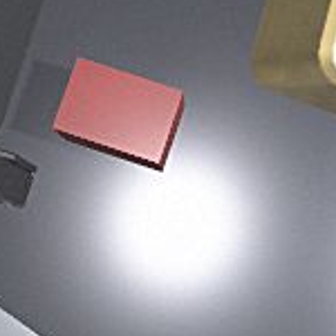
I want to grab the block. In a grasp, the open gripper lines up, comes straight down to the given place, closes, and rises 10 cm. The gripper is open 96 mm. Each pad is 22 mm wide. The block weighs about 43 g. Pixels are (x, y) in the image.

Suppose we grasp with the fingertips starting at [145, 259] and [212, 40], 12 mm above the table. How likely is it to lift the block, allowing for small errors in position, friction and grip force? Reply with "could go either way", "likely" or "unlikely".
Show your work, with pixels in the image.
Way in: clear.
The fingers overlap it by 24 mm from their tips.
Width at the pads: 30 mm
Once gripped, the pads press on it head-on.
Weight: about 43 g
Center of mass: [121, 116], 21 mm horizontally from the middle of where it's gripped
The pads can hold that.
Answer: likely
